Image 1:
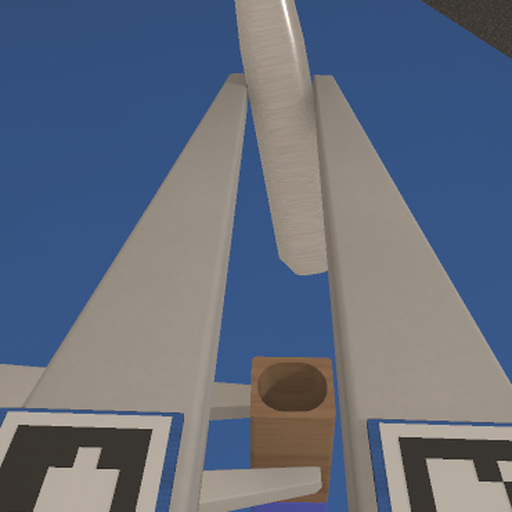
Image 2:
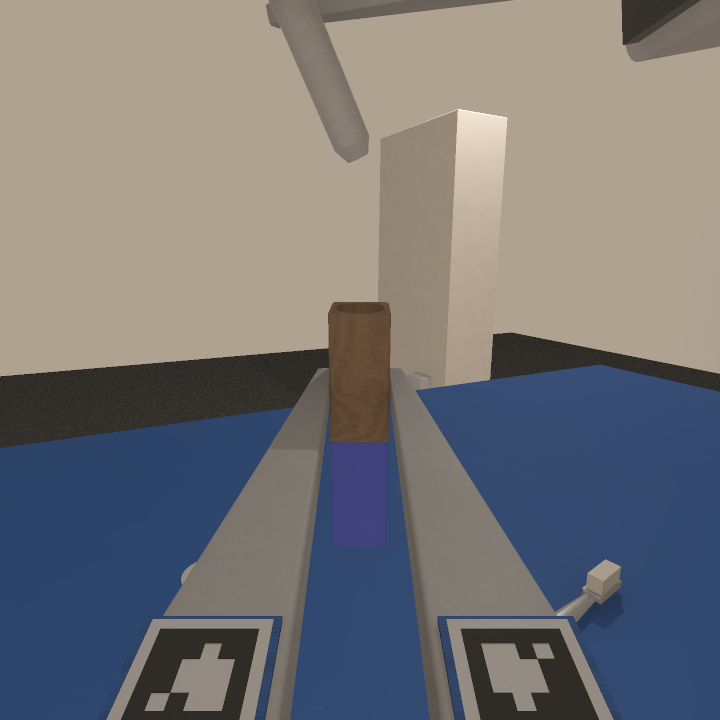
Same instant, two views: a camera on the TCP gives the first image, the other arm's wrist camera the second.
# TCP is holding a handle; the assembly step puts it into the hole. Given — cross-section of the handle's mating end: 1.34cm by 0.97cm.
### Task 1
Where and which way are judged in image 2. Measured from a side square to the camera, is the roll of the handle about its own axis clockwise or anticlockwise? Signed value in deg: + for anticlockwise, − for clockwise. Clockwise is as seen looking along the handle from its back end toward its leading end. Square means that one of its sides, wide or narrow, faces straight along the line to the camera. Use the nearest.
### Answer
-2
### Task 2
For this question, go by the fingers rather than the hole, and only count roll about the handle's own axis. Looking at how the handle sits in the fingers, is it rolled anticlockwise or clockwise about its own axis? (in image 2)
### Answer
Clockwise
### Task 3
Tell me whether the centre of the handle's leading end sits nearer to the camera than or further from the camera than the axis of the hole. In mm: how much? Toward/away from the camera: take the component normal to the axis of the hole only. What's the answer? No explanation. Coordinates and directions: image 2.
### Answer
Further, 3.4 mm
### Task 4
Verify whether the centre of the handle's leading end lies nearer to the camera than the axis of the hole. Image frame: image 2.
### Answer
No
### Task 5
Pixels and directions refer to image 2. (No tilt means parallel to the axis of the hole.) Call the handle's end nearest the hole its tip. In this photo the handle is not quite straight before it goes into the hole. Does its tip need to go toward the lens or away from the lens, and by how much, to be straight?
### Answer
Toward the lens, 12°
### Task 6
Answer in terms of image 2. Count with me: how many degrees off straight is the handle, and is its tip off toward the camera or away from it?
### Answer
12 degrees, away from the camera.
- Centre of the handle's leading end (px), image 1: (312, 268)
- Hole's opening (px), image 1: (292, 386)
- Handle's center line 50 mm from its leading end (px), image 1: (271, 40)
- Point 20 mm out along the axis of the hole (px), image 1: (294, 331)
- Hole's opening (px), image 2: (360, 307)
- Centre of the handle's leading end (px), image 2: (358, 157)
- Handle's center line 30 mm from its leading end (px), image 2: (306, 34)
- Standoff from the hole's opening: 39.3 mm
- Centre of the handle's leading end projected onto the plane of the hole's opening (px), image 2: (358, 305)
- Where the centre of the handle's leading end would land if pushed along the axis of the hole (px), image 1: (306, 384)
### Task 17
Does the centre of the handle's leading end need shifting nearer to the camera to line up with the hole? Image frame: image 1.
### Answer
Yes
